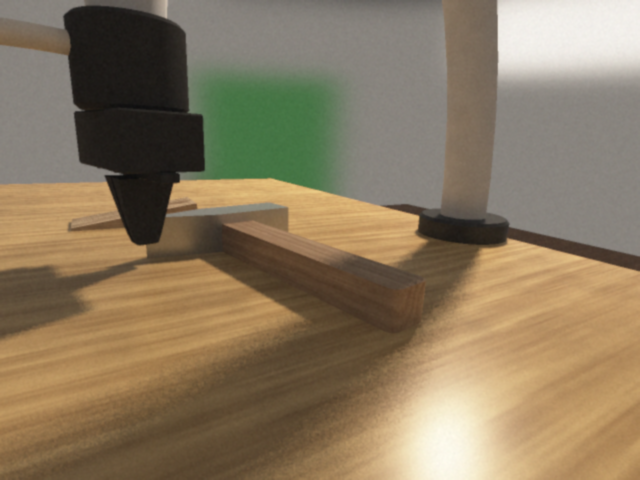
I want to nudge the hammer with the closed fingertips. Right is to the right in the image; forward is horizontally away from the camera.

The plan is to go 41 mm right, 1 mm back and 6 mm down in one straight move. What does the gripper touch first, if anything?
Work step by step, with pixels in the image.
Path of the gripper's tip: (145, 243) to (202, 253)
Height above the table: 15 mm to 9 mm
Nothing is in the way.
Answer: Nothing
